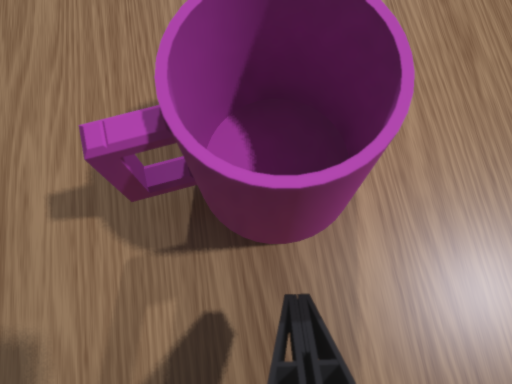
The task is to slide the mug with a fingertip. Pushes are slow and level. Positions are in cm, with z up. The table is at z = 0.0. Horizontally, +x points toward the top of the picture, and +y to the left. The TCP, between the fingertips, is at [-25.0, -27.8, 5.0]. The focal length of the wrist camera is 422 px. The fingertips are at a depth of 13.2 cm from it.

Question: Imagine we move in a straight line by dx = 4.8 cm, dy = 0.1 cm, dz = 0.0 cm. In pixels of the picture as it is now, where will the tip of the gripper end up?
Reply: [288, 167]

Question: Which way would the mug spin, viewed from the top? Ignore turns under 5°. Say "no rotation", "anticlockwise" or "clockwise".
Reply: anticlockwise
